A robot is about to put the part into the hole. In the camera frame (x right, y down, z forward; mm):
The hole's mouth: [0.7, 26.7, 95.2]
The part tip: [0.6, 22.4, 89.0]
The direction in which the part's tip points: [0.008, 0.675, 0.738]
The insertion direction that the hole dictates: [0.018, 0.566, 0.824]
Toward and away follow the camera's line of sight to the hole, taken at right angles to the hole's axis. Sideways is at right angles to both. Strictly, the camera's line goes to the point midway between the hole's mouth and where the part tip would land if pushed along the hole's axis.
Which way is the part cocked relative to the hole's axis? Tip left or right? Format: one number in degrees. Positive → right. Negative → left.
-1
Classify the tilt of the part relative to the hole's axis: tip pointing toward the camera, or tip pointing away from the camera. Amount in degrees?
Toward, 8°
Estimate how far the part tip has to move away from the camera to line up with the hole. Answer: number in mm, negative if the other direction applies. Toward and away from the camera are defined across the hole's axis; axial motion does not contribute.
0
